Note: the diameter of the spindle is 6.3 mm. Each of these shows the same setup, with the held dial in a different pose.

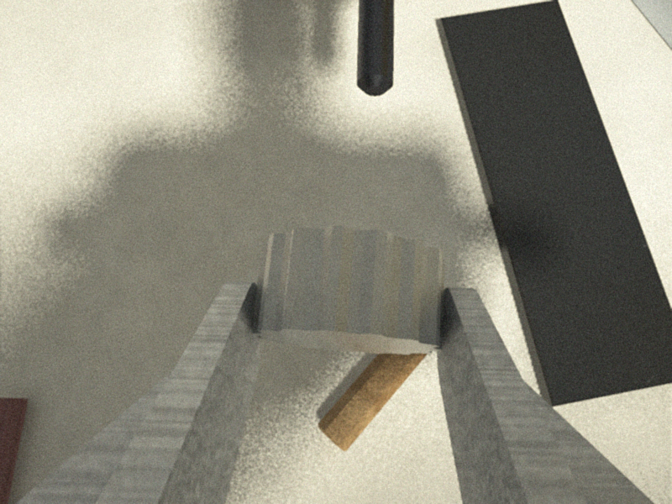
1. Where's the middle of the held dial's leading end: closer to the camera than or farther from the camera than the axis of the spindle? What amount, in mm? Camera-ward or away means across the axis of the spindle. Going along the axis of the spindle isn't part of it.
2 mm farther

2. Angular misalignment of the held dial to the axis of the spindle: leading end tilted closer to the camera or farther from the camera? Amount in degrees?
5 deg farther

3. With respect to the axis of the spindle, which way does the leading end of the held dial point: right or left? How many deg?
3 deg right

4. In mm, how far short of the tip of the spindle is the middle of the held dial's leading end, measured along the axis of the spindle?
28 mm

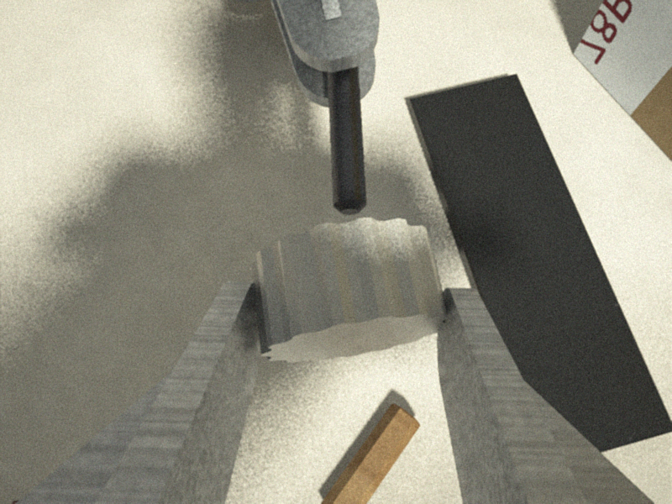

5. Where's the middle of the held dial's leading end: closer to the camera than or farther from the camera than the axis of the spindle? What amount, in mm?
10 mm closer

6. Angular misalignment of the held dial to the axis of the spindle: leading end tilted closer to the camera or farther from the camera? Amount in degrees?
6 deg farther

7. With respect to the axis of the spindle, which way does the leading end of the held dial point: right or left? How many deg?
7 deg left

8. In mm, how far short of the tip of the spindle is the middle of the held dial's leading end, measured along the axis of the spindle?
10 mm

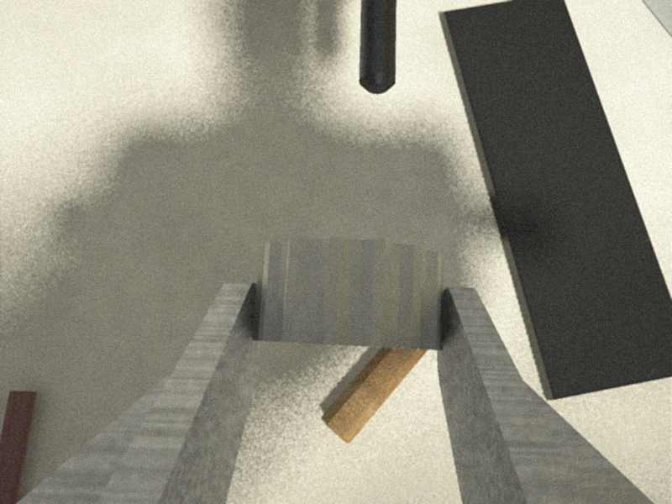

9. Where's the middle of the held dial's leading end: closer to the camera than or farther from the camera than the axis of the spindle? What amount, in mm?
0 mm

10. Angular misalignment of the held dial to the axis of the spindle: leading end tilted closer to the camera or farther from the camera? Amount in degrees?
0 deg

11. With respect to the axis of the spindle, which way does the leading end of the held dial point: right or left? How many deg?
1 deg right

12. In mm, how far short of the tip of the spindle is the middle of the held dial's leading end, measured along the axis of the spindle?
29 mm

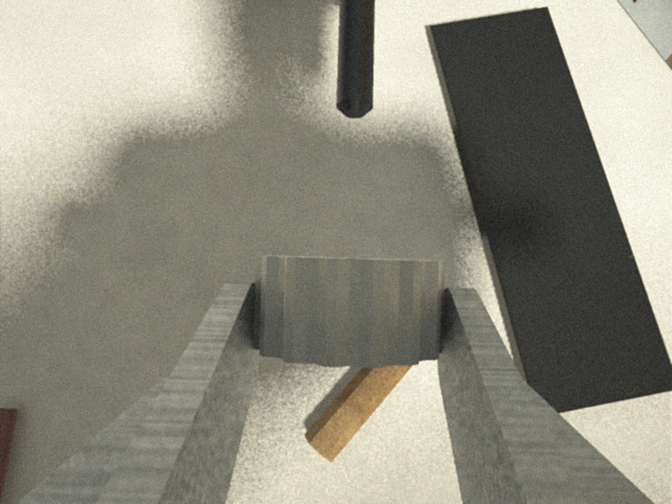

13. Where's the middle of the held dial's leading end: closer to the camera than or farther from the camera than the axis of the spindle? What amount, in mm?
2 mm closer

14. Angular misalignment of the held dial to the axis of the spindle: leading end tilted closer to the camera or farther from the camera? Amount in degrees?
10 deg closer

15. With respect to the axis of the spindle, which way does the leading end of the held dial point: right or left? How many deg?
0 deg

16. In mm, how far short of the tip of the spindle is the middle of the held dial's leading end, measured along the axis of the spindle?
25 mm

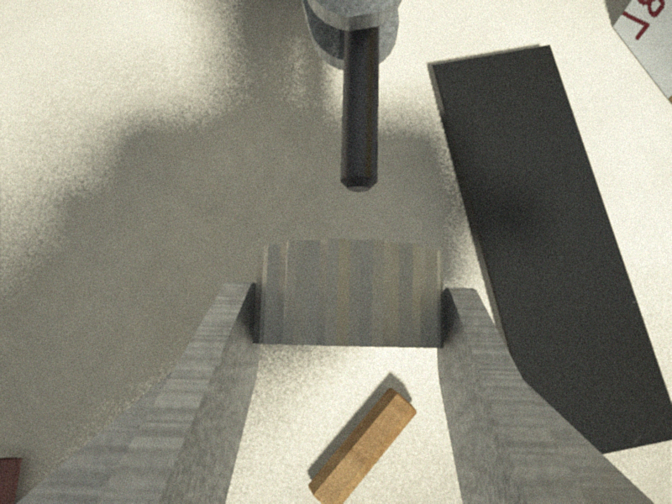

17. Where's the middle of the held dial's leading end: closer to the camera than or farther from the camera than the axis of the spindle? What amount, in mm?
3 mm closer

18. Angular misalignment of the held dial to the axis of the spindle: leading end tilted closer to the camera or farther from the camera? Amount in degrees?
0 deg

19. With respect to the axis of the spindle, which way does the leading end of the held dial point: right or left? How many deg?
0 deg

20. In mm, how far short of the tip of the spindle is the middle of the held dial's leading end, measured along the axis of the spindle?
12 mm

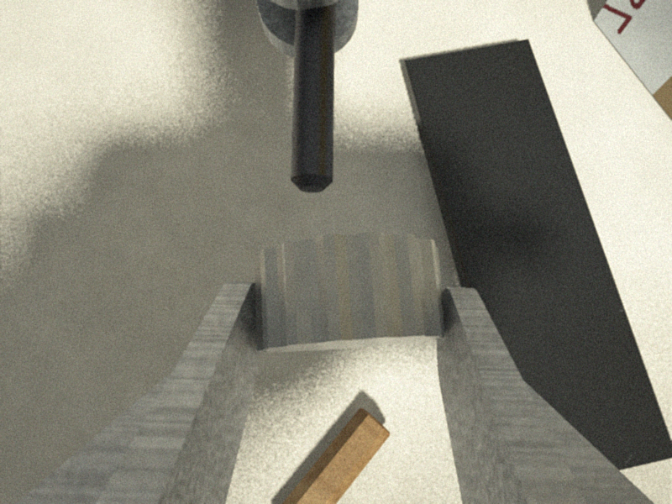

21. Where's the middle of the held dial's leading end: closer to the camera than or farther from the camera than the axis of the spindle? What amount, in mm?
8 mm farther

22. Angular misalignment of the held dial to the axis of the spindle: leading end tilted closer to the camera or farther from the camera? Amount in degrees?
2 deg farther

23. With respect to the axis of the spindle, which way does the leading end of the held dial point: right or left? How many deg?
5 deg left

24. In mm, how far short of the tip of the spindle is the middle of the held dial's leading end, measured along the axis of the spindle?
8 mm

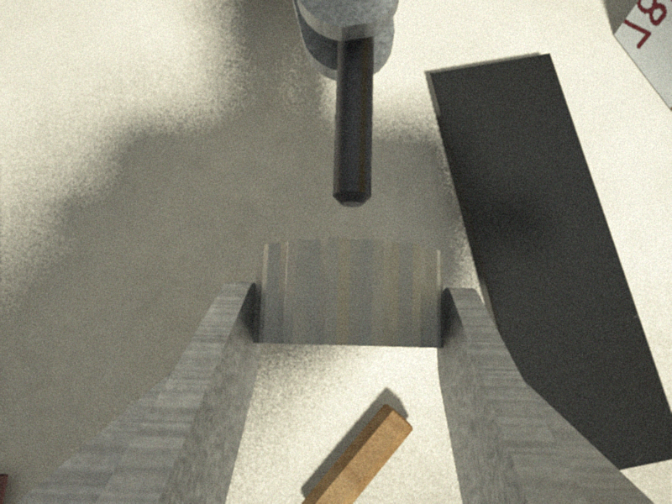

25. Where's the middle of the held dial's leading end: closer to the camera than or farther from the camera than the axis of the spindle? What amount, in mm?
0 mm

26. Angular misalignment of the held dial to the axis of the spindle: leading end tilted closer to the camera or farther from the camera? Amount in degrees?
0 deg

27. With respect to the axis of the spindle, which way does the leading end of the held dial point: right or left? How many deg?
0 deg

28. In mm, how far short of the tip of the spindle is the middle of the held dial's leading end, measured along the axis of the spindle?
8 mm

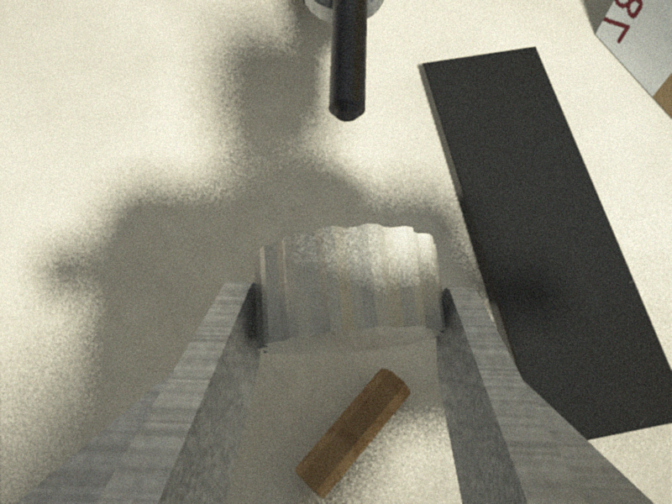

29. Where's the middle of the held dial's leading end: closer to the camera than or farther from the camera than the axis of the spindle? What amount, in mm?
3 mm farther

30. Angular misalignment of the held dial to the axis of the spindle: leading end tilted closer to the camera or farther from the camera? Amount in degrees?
0 deg

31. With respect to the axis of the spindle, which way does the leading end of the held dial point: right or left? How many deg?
7 deg left

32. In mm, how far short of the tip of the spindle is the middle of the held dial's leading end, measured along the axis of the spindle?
24 mm
